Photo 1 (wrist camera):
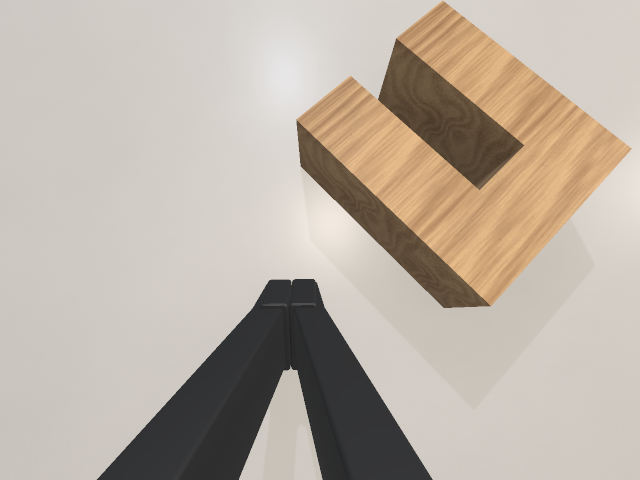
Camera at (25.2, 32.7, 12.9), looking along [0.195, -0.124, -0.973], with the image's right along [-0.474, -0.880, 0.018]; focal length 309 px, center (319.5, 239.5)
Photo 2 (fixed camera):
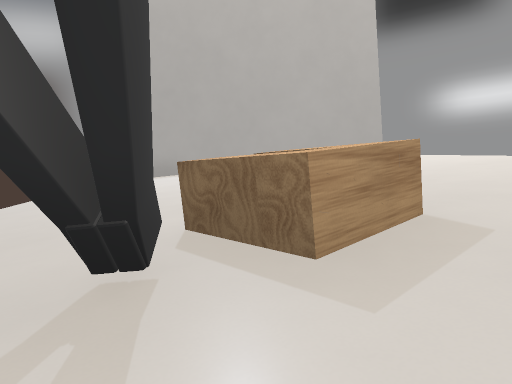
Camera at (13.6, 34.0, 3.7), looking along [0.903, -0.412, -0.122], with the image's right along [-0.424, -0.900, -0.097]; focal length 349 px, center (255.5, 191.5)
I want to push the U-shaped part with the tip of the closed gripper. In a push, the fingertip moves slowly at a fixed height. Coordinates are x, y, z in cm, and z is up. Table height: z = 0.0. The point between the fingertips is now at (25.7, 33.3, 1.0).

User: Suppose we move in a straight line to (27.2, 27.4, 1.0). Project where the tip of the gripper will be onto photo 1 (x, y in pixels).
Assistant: (406, 205)

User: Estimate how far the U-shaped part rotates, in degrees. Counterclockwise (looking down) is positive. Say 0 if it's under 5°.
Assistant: 0

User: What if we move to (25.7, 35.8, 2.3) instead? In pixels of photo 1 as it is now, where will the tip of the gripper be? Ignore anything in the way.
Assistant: (222, 345)

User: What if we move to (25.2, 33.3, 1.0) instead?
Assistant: (299, 320)
